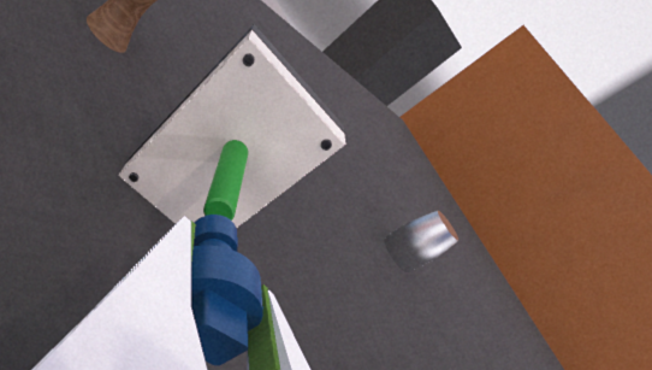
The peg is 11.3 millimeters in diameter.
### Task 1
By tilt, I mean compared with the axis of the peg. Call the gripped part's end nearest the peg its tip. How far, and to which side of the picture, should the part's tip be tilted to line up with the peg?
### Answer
10° to the right

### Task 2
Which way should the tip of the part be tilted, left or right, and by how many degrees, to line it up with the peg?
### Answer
Right, 10 degrees

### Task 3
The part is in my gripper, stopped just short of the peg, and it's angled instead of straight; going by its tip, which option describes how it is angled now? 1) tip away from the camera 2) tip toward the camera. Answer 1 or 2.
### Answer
2

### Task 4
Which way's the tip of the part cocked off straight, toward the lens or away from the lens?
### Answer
Toward
